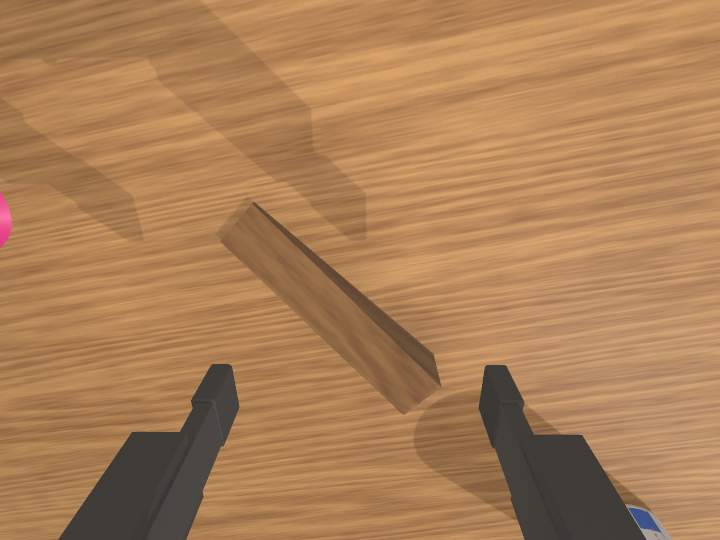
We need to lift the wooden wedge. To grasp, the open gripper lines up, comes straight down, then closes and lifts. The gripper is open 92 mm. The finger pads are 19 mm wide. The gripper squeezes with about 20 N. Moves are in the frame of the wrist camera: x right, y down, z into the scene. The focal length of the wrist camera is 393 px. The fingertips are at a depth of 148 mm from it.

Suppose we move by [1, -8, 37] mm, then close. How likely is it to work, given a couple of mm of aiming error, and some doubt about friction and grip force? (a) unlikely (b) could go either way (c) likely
a

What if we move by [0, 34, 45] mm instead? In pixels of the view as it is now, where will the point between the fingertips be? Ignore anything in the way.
[358, 429]

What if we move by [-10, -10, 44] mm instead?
[338, 340]
